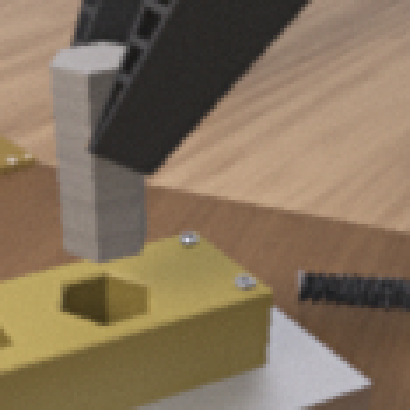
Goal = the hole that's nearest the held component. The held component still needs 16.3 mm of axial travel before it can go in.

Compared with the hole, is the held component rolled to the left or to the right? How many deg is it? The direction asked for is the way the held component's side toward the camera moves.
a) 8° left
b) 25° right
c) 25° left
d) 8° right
a
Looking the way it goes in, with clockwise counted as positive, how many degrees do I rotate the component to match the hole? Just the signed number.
-8
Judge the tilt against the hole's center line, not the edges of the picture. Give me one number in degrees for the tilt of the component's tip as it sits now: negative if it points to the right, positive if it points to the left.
-3°
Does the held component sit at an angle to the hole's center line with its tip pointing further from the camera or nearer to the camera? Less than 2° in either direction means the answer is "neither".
neither
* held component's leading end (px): [106, 242]
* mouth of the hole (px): [106, 296]
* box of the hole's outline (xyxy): [61, 272, 149, 322]
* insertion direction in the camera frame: [0.03, 0.87, 0.49]
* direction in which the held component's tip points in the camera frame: [0.08, 0.87, 0.48]
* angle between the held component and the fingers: 32°
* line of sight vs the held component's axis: 62°
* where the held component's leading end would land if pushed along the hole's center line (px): [106, 296]
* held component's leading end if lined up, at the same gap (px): [106, 242]
